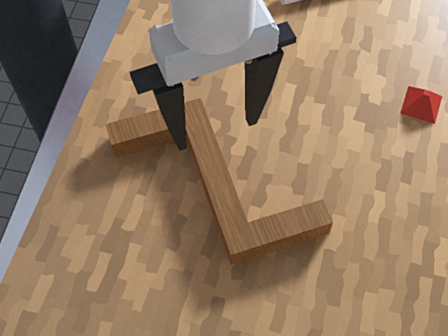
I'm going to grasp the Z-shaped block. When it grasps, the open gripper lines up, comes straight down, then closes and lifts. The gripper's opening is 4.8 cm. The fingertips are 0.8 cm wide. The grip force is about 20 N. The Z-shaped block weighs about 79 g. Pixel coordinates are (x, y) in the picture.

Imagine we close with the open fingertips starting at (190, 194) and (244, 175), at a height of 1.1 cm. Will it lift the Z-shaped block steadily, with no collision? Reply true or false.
true
